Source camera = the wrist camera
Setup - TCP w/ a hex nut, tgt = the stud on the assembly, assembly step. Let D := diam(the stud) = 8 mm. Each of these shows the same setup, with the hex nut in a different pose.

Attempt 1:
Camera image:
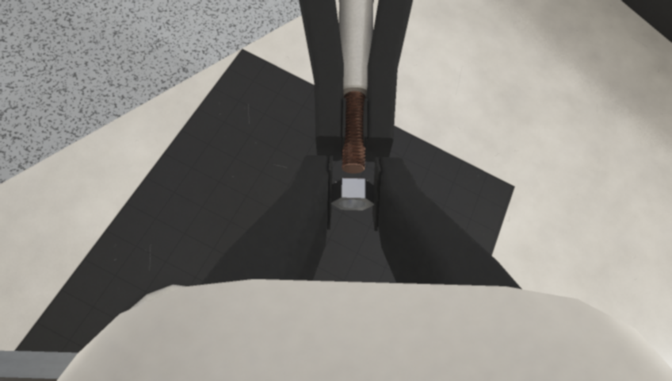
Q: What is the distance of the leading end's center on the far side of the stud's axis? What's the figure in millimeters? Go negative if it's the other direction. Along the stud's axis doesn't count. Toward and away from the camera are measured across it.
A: 0
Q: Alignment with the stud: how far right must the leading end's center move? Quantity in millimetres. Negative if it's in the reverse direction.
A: 0
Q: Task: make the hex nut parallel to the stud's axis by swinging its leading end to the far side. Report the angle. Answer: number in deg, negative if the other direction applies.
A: 0
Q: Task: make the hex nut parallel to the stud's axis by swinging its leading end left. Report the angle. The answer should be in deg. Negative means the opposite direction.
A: 0
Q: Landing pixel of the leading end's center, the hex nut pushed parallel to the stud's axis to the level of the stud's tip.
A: x=353, y=169
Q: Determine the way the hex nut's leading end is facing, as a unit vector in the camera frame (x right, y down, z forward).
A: [0.03, -0.94, 0.34]

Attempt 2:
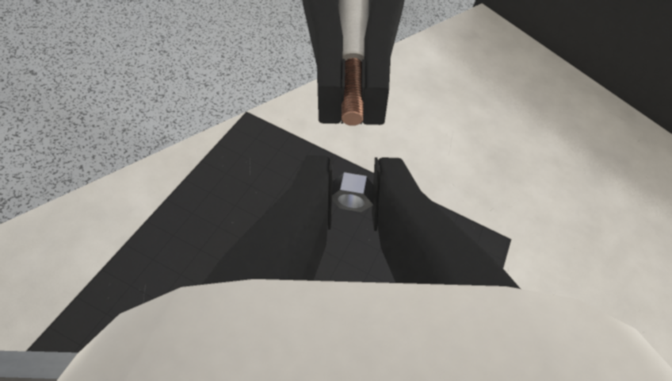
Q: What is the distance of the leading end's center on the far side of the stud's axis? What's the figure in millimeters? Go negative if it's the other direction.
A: +2
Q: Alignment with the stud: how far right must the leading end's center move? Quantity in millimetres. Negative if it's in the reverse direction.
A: -1
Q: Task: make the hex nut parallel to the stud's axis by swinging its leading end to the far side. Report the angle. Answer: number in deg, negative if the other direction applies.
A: +3
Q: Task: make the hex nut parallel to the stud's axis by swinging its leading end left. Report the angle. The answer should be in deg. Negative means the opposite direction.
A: +9
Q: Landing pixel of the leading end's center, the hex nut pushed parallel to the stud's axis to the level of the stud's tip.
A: x=355, y=122
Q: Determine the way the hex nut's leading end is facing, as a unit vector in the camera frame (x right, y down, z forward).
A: [0.19, -0.85, 0.49]

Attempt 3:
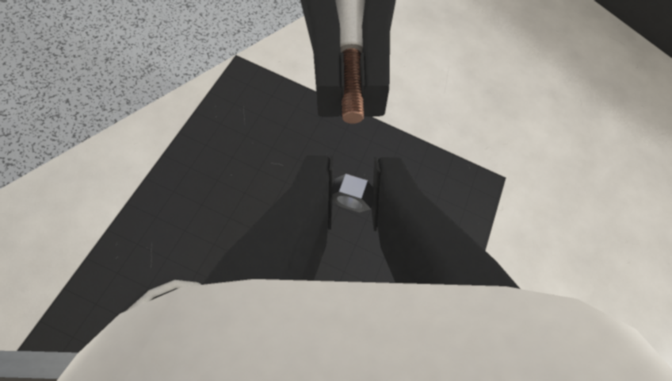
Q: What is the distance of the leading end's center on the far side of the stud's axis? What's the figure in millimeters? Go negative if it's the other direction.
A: -2
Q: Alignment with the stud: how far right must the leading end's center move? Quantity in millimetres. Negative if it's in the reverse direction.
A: 0
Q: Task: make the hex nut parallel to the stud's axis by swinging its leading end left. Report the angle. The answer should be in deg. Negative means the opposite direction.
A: +19
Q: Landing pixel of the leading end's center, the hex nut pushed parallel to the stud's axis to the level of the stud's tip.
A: x=353, y=115
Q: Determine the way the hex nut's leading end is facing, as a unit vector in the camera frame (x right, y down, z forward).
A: [0.32, -0.87, 0.37]

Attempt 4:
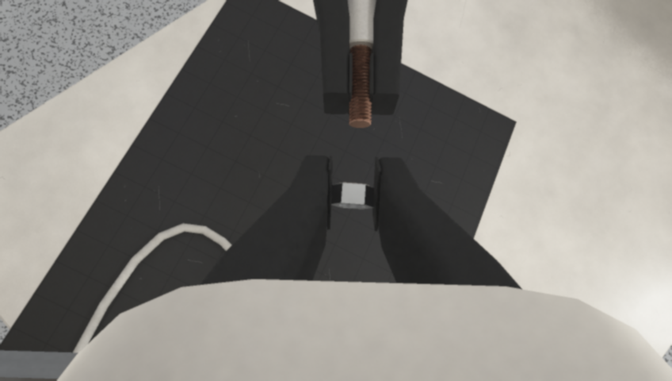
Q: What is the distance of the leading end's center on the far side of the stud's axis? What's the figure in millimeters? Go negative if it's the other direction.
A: -2
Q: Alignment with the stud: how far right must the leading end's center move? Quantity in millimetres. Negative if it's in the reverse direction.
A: +2
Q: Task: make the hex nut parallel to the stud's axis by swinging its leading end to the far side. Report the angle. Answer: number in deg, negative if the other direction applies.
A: +3
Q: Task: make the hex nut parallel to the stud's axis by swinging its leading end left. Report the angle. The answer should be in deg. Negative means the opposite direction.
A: +4
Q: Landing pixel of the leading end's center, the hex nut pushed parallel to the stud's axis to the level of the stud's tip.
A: x=354, y=122
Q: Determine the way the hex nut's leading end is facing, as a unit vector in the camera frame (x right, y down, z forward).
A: [0.08, -0.98, 0.16]

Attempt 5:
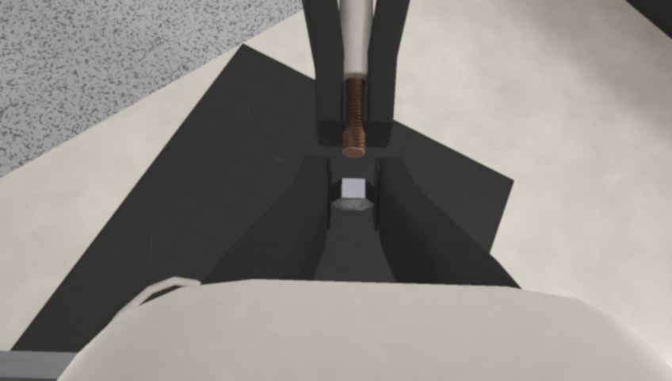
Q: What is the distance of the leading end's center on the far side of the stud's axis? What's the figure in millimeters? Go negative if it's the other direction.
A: 0
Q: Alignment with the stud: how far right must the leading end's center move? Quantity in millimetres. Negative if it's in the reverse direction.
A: 0
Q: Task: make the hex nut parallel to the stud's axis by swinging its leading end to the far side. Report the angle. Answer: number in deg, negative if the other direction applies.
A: 0
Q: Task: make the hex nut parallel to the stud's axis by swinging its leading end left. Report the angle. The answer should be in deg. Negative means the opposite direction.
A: 0
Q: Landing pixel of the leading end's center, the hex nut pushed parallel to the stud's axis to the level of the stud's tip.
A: x=353, y=153
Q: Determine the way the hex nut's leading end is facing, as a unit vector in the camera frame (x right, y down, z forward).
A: [0.03, -0.94, 0.34]

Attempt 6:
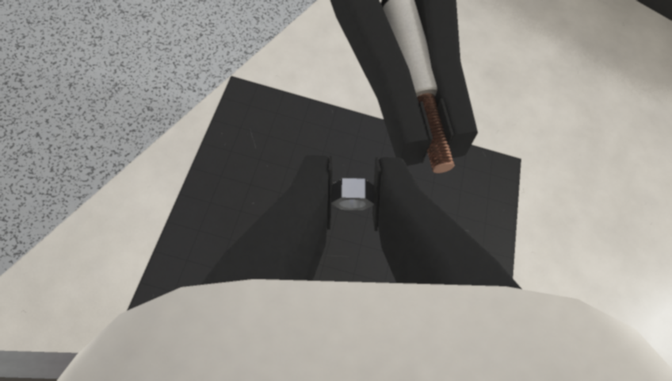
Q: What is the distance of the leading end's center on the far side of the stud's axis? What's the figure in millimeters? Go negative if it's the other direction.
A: -10
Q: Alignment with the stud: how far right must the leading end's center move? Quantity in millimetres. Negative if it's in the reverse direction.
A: +31
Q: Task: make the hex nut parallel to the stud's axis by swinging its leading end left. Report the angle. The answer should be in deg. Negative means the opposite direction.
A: +12
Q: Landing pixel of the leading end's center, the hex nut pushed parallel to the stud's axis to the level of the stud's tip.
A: x=352, y=180
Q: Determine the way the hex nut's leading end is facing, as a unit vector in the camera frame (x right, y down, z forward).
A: [0.03, -0.94, 0.34]

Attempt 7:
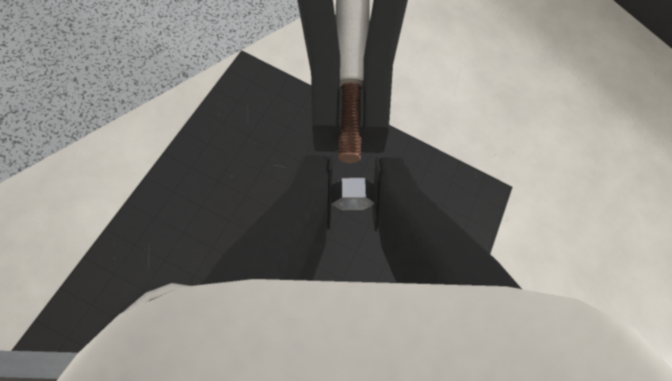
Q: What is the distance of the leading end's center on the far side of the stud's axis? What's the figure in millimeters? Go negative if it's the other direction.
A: 0
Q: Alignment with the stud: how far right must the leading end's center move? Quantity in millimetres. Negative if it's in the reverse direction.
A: -1
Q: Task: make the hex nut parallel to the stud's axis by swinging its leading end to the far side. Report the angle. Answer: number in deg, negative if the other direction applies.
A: 0
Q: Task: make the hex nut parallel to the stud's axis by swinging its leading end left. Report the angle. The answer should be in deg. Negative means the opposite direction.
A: -3
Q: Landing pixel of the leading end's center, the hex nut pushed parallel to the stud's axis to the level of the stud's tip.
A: x=353, y=158
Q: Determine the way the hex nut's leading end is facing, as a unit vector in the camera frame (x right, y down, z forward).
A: [-0.02, -0.93, 0.36]

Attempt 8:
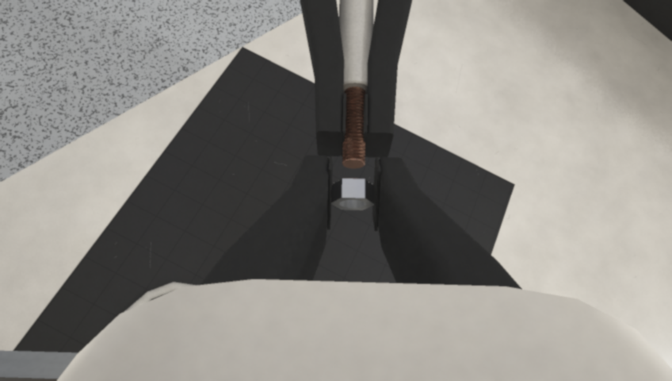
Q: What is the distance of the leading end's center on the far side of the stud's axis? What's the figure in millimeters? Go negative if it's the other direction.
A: 0
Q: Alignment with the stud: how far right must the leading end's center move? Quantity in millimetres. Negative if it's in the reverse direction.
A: 0
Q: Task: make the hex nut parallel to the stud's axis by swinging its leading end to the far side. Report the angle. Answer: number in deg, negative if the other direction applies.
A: 0
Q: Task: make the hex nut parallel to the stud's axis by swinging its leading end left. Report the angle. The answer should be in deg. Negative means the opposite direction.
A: 0
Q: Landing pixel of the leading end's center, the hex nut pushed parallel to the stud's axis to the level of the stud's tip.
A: x=353, y=164
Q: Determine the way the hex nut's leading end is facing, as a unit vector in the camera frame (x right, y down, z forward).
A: [0.03, -0.94, 0.34]
